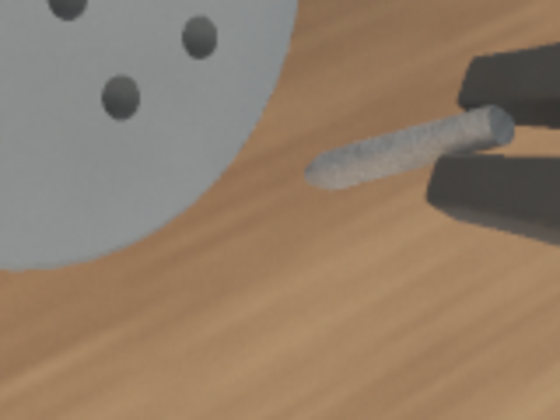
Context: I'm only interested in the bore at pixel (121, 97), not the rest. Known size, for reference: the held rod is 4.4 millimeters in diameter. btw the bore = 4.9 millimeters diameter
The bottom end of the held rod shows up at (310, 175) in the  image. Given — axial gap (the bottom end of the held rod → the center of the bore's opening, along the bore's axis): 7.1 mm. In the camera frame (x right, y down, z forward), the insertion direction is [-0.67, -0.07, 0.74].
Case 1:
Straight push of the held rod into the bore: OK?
Not yet. Swing the held rod's rear end 14.8° down in the image and 7.0° toward the camera, pivoting on its tip. Move the held rod 7 mm up in the image and 21 mm toward the camera. Then guide it straight in.
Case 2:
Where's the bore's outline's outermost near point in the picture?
(101, 96)
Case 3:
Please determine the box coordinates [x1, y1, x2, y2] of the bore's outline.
[101, 74, 140, 120]
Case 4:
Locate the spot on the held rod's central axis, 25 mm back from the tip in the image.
(488, 127)
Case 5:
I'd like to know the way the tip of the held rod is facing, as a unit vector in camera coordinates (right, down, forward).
[-0.75, 0.19, 0.64]
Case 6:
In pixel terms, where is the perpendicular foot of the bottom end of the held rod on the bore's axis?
(159, 99)
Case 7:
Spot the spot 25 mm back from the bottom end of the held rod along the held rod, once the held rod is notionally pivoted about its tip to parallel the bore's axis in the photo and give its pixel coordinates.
(471, 189)
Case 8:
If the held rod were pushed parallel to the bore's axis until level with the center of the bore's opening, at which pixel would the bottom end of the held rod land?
(270, 171)
